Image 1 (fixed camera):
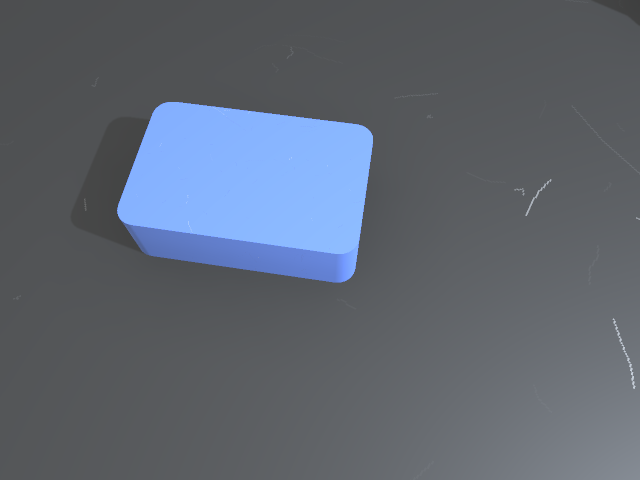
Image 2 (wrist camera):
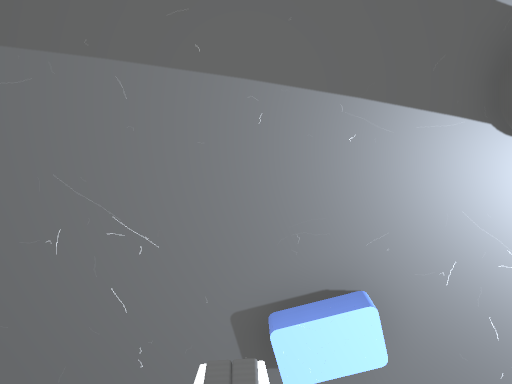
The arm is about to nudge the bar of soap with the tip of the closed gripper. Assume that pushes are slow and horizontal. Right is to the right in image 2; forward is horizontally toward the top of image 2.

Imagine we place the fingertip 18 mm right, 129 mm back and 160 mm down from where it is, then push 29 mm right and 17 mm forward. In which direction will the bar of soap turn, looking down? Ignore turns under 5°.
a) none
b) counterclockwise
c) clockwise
a
